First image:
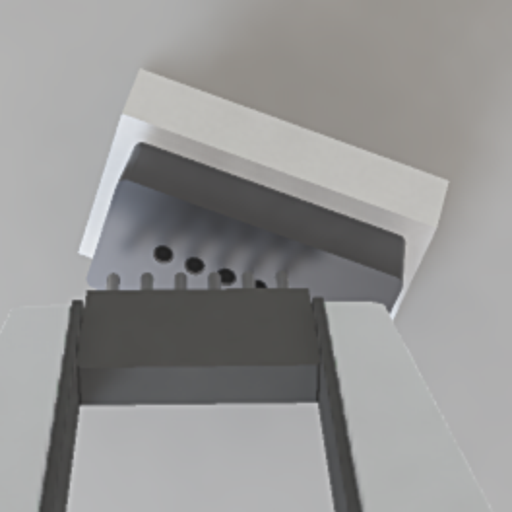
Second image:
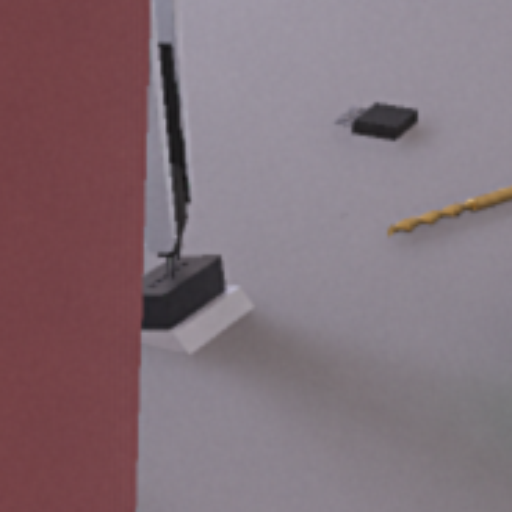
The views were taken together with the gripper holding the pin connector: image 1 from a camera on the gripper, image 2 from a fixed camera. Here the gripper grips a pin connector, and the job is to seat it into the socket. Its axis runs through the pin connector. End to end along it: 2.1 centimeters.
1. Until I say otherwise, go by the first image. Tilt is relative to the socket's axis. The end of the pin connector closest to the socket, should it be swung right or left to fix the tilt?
It should be swung right.

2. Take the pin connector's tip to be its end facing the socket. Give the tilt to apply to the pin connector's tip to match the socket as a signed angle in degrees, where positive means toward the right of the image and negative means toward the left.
+8°

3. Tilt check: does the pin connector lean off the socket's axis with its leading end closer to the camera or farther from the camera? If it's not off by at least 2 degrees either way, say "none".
Farther

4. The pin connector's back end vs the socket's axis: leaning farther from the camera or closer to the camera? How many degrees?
Closer, 6 degrees

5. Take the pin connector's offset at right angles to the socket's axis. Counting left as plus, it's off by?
4.6 mm

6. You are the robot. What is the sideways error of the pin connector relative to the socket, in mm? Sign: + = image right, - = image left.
-4.6 mm

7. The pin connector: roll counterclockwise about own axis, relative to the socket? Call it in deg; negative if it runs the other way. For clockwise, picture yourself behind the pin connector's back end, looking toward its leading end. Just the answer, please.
18

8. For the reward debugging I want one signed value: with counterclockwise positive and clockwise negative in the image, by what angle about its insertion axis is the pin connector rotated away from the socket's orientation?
18°

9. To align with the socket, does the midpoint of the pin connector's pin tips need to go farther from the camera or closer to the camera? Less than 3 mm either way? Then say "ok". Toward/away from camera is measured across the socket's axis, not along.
ok
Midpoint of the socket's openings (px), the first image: (241, 282)
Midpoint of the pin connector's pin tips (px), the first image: (197, 277)
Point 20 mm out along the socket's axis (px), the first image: (213, 392)
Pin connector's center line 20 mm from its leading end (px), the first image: (198, 377)
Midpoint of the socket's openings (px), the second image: (169, 274)
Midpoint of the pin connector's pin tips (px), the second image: (176, 262)
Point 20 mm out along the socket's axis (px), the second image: (156, 195)
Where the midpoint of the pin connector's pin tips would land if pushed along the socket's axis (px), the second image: (177, 268)
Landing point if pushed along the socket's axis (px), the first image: (200, 269)

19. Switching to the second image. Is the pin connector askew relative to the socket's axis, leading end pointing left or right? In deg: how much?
Left, 2 degrees
